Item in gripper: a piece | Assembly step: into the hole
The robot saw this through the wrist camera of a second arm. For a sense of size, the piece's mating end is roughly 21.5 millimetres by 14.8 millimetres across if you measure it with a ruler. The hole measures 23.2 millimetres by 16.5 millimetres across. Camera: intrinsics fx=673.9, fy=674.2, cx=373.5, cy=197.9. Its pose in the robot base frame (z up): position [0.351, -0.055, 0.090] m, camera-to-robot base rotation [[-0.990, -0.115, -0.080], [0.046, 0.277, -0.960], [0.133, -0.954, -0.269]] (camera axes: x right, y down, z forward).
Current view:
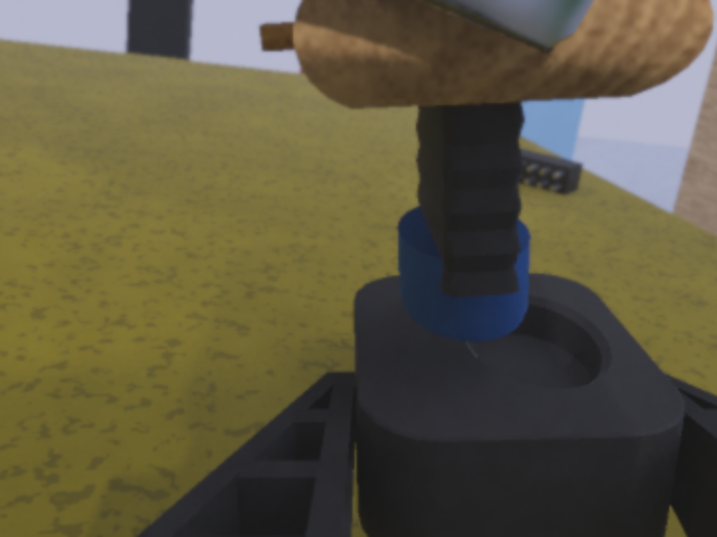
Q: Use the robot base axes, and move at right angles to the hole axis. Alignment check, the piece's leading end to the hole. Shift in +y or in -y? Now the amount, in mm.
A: 5 mm -y
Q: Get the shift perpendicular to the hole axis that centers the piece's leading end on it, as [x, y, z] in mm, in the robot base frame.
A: [-10.3, -4.8, 1.4]
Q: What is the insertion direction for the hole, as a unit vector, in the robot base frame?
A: [-0.13, -0.01, -0.99]
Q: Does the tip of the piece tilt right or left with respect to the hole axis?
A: right
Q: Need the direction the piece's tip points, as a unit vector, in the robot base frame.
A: [-0.17, -0.01, -0.99]
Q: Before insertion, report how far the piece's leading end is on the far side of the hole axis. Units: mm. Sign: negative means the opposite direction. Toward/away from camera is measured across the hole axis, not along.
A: -7
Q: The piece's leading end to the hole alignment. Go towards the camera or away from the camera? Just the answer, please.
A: away
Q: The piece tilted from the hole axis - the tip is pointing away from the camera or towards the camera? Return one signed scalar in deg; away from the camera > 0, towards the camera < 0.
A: 0
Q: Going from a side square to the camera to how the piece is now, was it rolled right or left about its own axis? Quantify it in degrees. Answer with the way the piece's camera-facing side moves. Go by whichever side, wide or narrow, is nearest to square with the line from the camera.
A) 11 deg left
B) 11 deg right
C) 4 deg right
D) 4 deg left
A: B
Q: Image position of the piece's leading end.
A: (461, 299)
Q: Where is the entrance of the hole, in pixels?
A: (532, 334)
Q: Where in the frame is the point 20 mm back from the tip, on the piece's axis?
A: (462, 134)
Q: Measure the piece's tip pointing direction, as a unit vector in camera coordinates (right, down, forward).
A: [0.03, 0.96, 0.29]
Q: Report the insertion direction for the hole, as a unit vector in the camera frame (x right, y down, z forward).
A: [0.00, 0.96, 0.29]
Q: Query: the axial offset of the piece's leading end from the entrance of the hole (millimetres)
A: 7
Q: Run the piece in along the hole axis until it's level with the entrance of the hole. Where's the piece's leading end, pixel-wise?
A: (459, 355)
